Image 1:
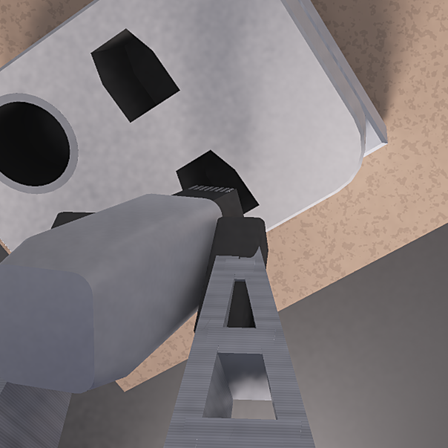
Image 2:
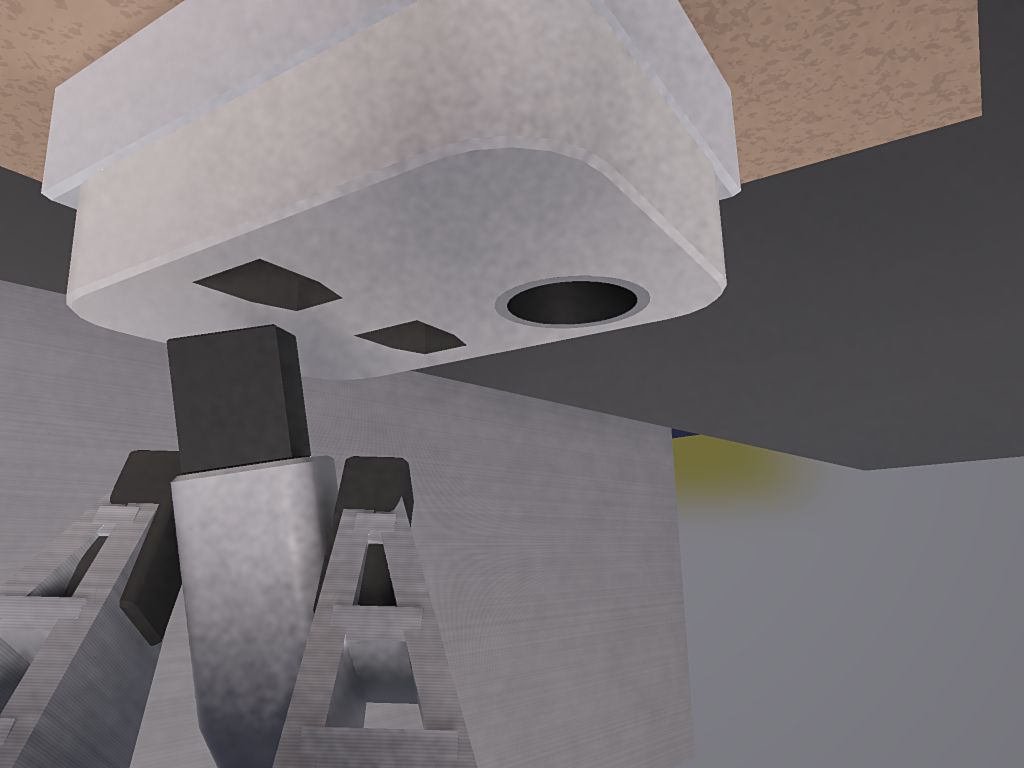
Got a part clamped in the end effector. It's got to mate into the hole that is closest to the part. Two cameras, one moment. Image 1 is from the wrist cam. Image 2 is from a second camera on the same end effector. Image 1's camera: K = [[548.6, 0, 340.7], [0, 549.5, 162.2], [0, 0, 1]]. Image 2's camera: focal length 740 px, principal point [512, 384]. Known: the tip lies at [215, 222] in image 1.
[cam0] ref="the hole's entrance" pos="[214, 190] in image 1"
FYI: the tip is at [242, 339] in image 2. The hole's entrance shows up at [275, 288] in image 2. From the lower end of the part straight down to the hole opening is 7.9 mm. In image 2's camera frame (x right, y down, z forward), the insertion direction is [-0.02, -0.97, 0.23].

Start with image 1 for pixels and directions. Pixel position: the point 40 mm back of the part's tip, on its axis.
[87, 300]
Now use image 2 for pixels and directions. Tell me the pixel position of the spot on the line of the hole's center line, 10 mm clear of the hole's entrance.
[270, 364]
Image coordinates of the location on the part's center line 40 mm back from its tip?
[283, 675]
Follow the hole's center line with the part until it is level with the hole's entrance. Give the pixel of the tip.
[246, 278]
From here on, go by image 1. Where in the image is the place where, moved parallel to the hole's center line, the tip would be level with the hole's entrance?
[226, 207]
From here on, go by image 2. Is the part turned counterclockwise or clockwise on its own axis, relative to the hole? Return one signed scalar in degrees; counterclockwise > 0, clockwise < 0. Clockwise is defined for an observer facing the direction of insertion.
-33
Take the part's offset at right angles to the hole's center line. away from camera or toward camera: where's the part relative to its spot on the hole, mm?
toward camera, 2.8 mm
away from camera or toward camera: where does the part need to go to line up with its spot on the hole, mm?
away from camera, 2.8 mm
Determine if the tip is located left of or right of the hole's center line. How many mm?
left, 3.5 mm
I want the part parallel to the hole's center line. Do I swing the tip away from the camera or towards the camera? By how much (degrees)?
away, 6 deg
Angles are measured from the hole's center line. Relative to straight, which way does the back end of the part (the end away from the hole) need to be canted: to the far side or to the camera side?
Camera side
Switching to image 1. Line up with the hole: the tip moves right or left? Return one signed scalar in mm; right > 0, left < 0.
-2.3
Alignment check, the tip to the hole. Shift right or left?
left
